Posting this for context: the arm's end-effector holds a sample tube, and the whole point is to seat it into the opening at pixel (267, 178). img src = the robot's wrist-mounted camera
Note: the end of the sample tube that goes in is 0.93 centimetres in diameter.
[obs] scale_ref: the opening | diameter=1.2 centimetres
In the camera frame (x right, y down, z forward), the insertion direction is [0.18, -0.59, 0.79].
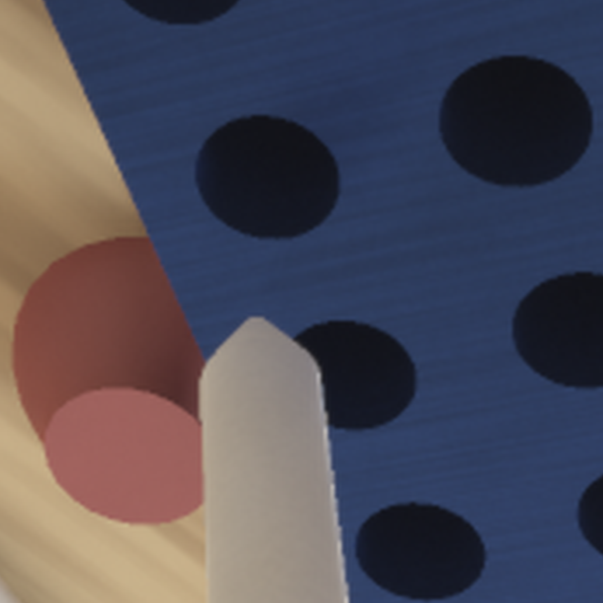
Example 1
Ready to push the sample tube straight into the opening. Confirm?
No. Swing the sample tube's tail end 10° left and 8° farther from the camera, pivoting on its tip. Move the sample tube 2.3 mm left and 7.0 mm closer to the camera. Then guide it straight in.

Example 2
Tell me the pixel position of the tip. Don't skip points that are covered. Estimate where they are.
(256, 329)

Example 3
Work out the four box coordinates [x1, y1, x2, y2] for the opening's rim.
[195, 115, 340, 239]

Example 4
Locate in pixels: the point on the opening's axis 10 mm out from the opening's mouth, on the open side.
(247, 247)

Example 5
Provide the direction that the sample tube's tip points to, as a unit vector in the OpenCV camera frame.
[-0.01, -0.52, 0.86]

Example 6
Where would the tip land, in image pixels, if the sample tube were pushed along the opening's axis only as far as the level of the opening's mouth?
(276, 253)

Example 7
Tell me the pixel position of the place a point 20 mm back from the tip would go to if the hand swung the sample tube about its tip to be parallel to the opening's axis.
(213, 492)
